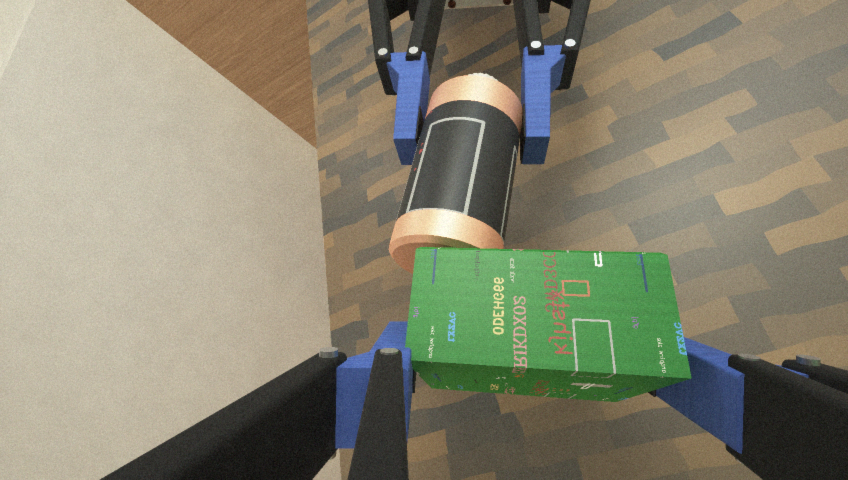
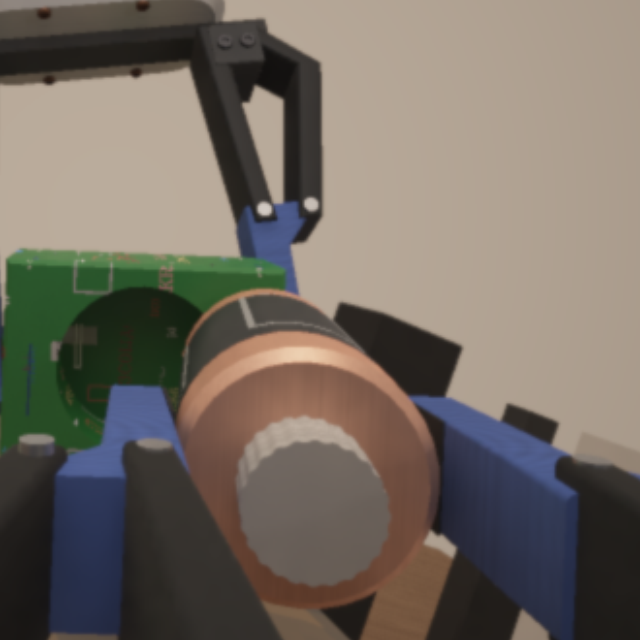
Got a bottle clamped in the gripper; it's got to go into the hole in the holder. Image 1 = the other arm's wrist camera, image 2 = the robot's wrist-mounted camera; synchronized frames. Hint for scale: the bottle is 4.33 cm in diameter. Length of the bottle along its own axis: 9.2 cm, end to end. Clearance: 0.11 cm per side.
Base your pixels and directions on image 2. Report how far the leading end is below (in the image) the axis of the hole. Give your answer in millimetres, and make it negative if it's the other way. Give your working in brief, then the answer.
Leading end at (264, 370), hole at (141, 371)
Gap along the axis ≈ 3.9 mm
Pushed straight in, it lands at (261, 366)
Its miss has a component of 4.0 px up in the image
Scale that way ≈ 3.71 px/mm
Offset = 4.0 / 3.71 = 1.1 mm
=> -1.1
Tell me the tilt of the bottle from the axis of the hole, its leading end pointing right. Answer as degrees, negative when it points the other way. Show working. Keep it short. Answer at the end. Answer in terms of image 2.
Leading end at (264, 370)
50 mm back along its center line: (284, 427)
If it were straight, that would be at (316, 428)
The difference has a component of 31.8 px left
At about 5.01 px/mm, that's 31.8 / 5.01 = 6.3 mm
Its rear end leans asin(6.3 / 50) = 7° that way, so its leading end points right
=> 7
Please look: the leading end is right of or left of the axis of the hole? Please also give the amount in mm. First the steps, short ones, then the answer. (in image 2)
Leading end at (264, 370), hole at (141, 371)
Gap along the axis ≈ 3.9 mm
Pushed straight in, it lands at (261, 366)
Its miss has a component of 120.5 px right
Scale that way ≈ 3.73 px/mm
Offset = 120.5 / 3.73 = 32.3 mm
=> right, 32.3 mm
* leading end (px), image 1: (442, 266)
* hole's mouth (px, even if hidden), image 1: (528, 281)
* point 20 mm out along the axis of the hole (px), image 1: (527, 233)
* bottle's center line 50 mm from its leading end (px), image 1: (465, 161)
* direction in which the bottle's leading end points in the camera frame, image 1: [-0.21, 0.88, -0.42]
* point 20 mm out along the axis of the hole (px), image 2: (145, 390)
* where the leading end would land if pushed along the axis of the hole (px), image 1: (441, 275)
